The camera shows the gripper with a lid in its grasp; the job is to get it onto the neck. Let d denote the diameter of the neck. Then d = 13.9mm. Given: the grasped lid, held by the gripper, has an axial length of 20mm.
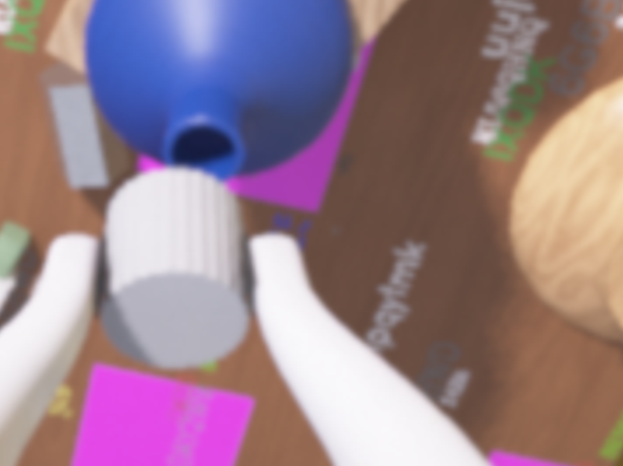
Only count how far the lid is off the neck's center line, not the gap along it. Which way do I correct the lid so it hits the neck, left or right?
right
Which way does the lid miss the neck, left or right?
left
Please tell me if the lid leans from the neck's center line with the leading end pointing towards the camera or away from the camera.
towards
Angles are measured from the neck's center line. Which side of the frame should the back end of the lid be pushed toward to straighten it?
Left
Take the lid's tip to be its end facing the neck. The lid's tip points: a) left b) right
a
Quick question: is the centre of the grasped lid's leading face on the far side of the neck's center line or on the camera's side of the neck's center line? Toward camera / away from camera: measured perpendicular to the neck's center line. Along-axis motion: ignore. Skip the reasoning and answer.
camera's side
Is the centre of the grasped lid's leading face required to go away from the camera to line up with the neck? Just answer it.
yes
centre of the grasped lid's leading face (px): [175, 219]
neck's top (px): [203, 154]
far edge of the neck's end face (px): [198, 188]
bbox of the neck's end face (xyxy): [163, 118, 244, 189]
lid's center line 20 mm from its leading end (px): [175, 321]
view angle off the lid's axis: 43 degrees
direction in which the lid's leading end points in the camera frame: [0.00, -0.67, 0.74]
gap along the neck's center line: 25 mm
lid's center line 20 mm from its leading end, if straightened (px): [160, 302]
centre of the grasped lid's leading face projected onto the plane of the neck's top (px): [189, 135]
